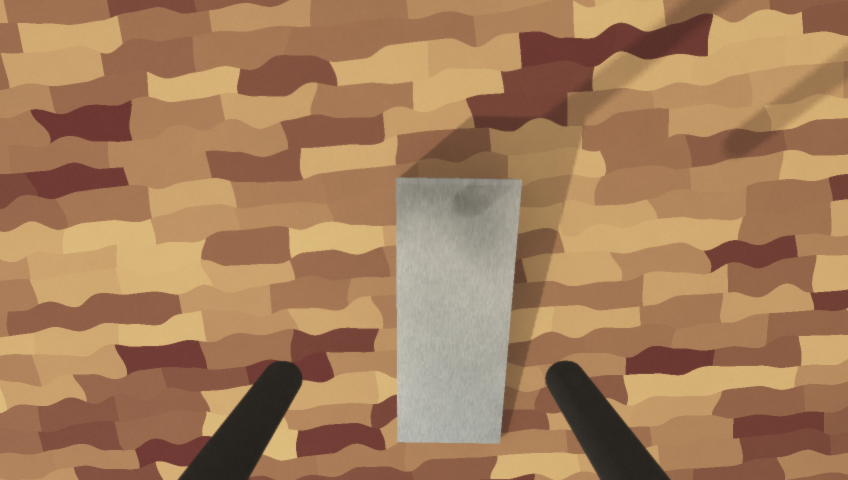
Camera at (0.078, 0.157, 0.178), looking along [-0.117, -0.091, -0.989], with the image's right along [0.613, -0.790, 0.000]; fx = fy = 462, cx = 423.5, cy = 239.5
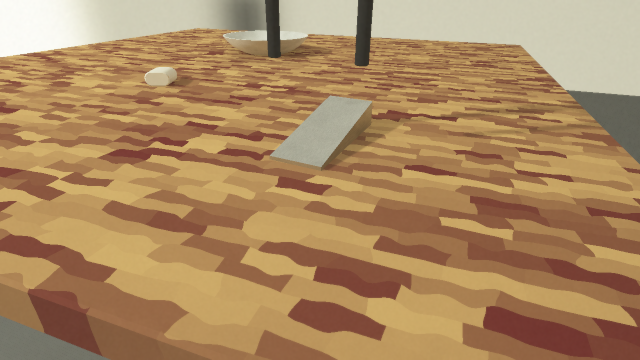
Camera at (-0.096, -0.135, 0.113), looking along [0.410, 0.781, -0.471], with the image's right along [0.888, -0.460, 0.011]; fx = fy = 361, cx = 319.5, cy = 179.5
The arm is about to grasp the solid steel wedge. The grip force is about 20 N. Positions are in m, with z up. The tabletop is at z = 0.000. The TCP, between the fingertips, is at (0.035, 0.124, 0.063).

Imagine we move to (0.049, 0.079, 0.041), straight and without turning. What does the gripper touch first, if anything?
Nothing
